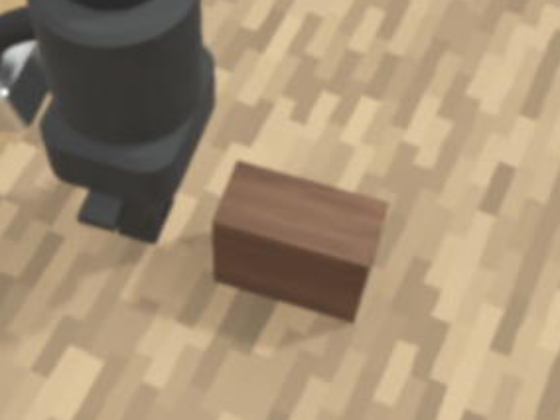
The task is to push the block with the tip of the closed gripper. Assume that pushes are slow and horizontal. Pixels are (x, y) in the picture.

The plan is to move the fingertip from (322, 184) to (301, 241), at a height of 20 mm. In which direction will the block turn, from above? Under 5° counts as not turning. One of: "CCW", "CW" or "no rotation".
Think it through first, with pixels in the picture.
In the picture, it goes mostly down.
The center of mass is at (297, 244). Projected to the push's height, it's at (296, 253).
The push's line passes through the center of mass.
Pushing down, through the center of mass, slides it with almost no turn.
Answer: no rotation
